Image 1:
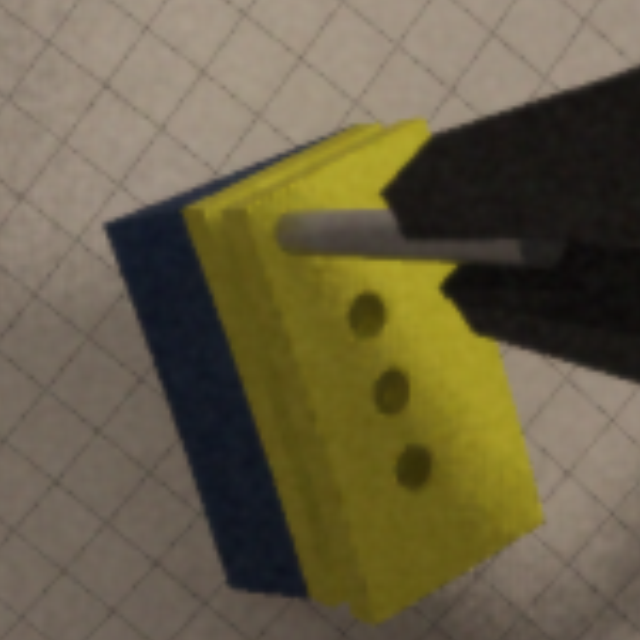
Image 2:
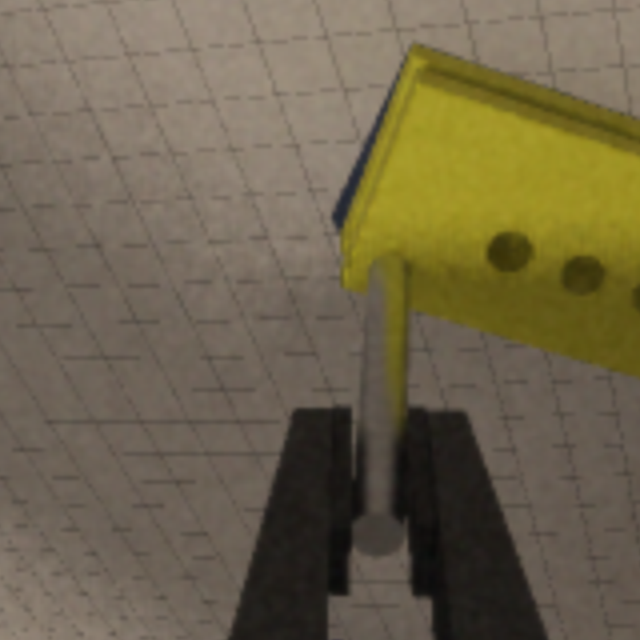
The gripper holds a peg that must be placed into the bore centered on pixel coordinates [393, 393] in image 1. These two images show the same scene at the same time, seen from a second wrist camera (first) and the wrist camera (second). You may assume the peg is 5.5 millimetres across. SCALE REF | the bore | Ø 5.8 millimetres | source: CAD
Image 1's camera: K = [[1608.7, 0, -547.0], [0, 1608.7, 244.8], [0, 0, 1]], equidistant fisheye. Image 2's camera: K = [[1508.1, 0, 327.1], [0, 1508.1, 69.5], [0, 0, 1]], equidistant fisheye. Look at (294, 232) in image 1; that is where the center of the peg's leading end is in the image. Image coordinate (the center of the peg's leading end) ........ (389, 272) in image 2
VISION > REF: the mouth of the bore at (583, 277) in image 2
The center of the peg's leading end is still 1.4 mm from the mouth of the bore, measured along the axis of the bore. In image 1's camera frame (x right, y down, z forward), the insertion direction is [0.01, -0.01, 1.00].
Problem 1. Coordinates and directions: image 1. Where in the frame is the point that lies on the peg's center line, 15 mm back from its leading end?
(349, 233)

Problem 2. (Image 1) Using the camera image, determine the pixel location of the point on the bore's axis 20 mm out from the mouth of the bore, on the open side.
(482, 409)

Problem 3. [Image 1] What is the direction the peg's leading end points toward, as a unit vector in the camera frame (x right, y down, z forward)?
[0.08, -0.02, 1.00]

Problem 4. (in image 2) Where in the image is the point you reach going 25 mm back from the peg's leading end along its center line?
(384, 375)

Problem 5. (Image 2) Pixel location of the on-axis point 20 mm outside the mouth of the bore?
(607, 347)

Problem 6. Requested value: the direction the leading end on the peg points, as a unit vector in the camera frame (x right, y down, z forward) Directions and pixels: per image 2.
[0.06, -0.35, 0.94]

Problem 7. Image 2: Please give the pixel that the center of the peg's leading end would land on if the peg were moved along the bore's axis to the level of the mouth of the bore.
(389, 268)

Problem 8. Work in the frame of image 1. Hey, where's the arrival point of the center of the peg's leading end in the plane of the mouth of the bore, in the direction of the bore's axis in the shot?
(289, 232)

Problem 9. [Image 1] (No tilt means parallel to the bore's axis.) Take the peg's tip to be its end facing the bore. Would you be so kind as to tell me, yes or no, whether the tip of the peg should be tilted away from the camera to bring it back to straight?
No

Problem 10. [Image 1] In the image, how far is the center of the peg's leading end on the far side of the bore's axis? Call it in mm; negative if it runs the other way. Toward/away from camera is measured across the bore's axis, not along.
-17.9

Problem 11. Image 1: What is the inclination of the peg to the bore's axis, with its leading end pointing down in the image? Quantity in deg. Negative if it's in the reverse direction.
-1

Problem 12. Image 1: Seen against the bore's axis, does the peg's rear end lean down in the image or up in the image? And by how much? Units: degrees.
1 degree down

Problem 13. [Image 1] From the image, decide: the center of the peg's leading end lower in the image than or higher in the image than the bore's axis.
higher

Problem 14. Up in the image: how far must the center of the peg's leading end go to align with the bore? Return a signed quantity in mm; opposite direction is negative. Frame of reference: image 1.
-18.2

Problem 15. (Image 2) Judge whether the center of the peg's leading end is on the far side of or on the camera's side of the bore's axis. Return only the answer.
camera's side

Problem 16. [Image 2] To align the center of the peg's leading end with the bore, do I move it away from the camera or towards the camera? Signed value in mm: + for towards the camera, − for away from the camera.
-6.7
